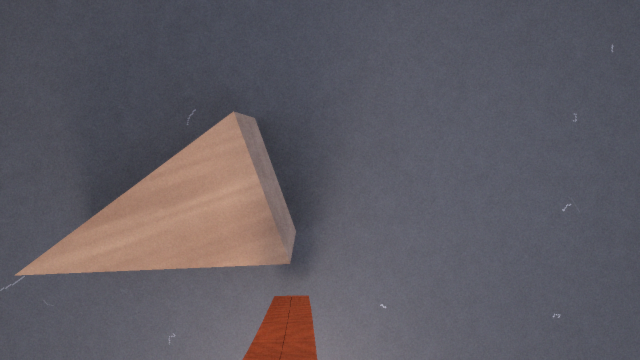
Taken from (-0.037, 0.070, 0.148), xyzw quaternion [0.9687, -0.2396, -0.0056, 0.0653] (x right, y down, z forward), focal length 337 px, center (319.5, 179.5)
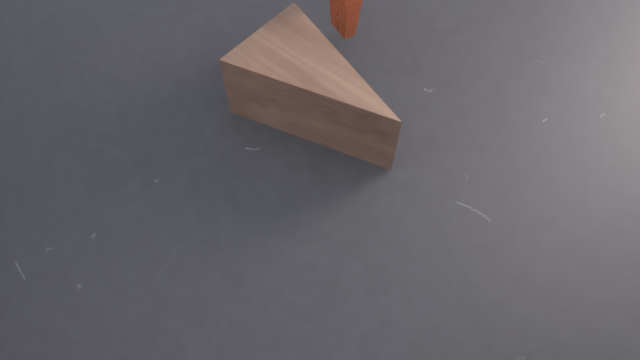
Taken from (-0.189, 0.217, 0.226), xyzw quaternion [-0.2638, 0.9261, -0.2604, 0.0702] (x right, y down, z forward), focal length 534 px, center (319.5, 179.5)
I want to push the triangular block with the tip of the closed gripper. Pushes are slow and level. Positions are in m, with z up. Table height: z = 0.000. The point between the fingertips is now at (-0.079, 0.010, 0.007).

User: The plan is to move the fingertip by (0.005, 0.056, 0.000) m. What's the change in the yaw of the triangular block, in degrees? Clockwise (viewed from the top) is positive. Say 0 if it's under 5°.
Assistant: -31

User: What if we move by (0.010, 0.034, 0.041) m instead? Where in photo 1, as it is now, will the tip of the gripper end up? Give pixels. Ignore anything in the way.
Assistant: (259, 261)
